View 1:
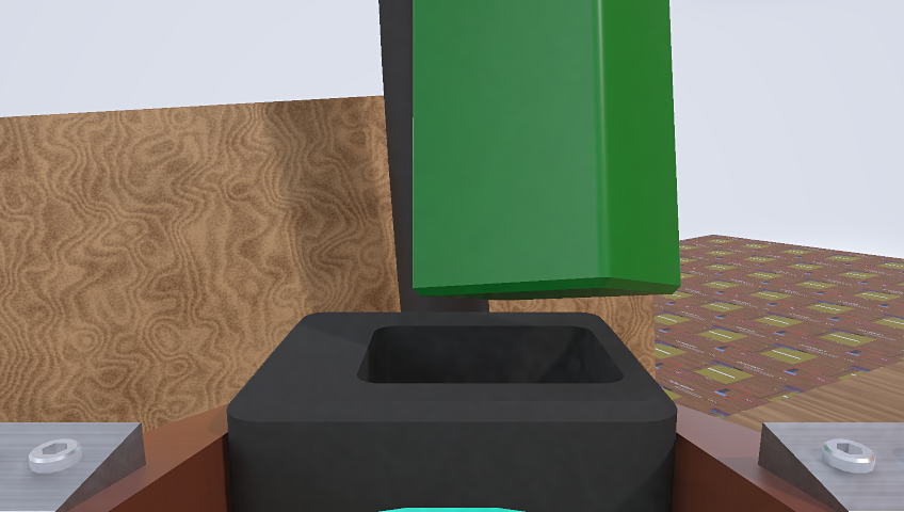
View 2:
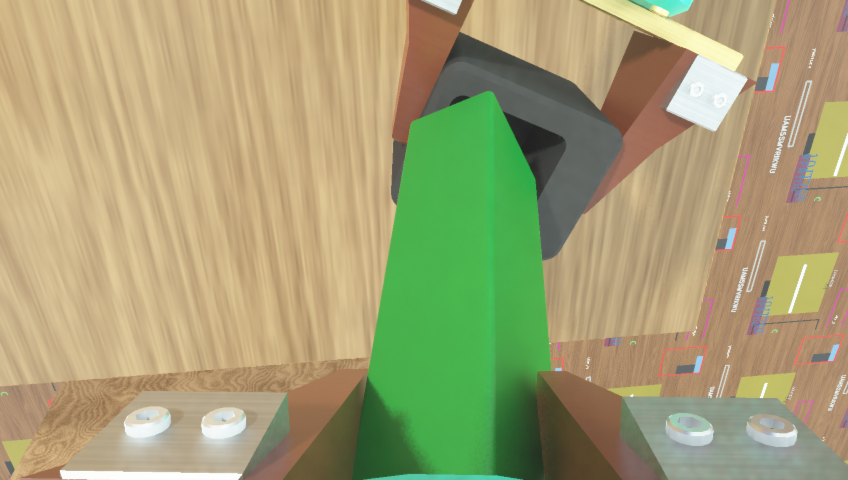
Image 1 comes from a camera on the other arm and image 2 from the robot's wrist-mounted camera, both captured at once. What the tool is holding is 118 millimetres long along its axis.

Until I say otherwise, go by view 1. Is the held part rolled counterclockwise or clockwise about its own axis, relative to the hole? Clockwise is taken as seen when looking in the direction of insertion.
clockwise
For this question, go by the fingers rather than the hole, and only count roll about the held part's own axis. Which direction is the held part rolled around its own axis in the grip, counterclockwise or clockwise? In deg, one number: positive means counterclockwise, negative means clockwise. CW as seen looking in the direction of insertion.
25.5
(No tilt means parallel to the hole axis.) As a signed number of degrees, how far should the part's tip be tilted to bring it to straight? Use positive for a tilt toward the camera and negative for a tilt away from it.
-15.7°
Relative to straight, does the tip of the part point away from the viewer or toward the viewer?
toward
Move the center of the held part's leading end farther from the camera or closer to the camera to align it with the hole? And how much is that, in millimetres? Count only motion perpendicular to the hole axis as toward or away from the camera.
farther, 2.2 mm
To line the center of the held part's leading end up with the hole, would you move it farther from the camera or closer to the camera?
farther
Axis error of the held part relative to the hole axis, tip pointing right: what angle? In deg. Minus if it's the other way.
1.7
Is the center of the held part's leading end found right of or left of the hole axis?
right
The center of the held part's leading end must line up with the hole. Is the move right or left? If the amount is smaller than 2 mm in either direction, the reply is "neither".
left
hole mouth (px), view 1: (486, 350)
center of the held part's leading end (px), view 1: (544, 295)
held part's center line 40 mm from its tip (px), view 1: (539, 38)
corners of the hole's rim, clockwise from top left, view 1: (376, 325), (587, 325), (630, 383), (353, 383)
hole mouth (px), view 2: (492, 159)
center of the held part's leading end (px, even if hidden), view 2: (474, 151)
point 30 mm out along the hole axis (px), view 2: (507, 201)
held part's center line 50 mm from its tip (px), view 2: (470, 279)
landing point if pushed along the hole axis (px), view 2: (471, 140)
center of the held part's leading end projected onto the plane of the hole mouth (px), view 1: (543, 356)
